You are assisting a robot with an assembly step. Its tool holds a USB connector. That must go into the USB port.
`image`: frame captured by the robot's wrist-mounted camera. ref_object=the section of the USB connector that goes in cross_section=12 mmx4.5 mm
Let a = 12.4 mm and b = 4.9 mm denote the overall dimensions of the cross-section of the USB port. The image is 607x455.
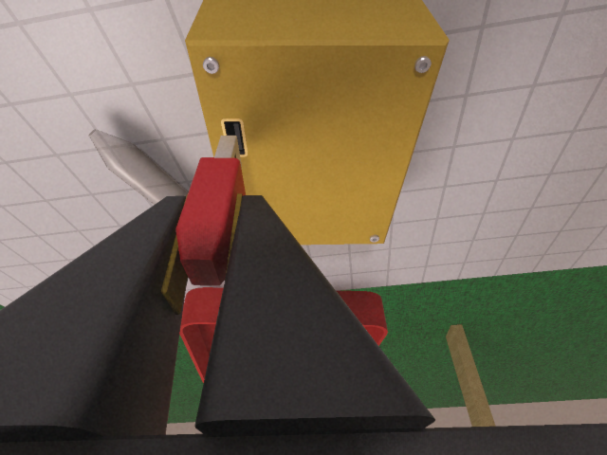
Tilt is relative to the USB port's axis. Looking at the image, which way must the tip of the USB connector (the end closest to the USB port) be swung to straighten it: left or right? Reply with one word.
left
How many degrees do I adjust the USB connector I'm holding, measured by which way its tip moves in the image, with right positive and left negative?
-3°
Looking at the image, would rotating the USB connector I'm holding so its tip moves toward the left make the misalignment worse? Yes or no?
No
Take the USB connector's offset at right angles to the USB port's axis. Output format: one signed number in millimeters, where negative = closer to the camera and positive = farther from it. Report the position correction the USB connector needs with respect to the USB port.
0.7
